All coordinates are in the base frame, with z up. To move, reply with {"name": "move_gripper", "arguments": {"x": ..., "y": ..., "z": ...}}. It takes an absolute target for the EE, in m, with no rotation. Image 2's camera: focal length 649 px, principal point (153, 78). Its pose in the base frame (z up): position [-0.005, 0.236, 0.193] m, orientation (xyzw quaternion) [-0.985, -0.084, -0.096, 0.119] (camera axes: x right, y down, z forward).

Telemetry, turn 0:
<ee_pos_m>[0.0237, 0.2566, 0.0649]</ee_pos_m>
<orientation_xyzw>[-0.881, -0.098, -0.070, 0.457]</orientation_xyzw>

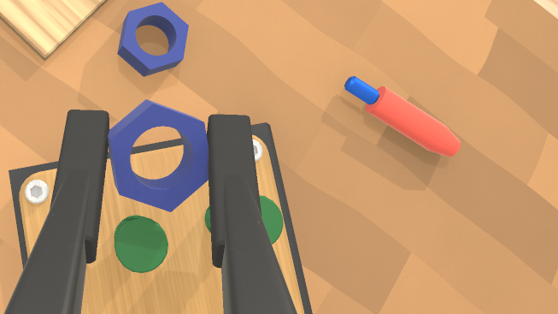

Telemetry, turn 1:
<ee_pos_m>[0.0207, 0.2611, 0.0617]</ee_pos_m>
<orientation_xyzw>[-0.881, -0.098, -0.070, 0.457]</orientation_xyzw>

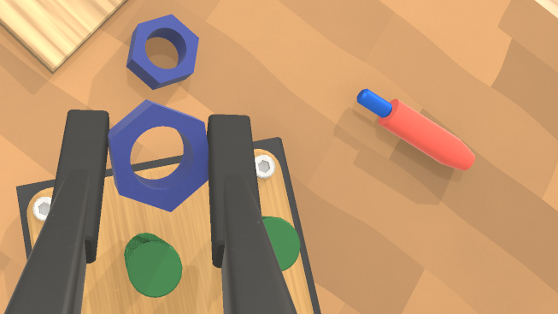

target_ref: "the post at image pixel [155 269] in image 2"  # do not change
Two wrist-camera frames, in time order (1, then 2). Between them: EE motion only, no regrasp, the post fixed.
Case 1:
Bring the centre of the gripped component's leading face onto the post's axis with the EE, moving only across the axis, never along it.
{"name": "move_gripper", "arguments": {"x": 0.0249, "y": 0.2365, "z": 0.0610}}
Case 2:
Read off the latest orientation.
[-0.881, -0.098, -0.070, 0.457]
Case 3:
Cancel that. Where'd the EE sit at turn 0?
[0.0237, 0.2566, 0.0649]
